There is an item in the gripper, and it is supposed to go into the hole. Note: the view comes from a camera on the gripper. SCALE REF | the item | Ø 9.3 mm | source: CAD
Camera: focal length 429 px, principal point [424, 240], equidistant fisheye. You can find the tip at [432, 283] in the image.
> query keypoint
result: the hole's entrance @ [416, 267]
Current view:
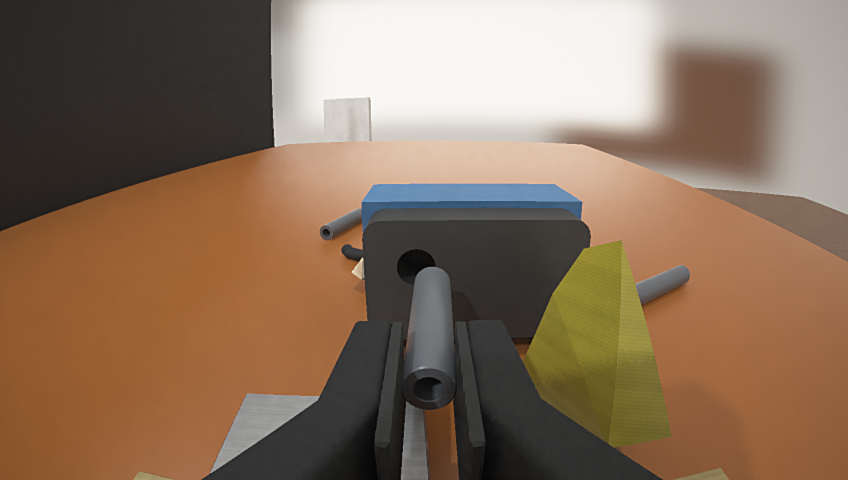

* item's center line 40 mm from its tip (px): [429, 371]
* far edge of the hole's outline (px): [416, 285]
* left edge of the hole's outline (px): [396, 267]
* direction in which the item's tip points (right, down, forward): [0.03, -0.29, 0.96]
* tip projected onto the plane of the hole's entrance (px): [432, 266]
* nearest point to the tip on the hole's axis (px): [415, 284]

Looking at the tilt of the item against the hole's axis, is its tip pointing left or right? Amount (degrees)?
right, 1 deg

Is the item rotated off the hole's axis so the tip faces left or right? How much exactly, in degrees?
right, 1 deg

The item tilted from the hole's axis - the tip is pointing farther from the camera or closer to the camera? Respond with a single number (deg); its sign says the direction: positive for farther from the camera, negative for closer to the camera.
0
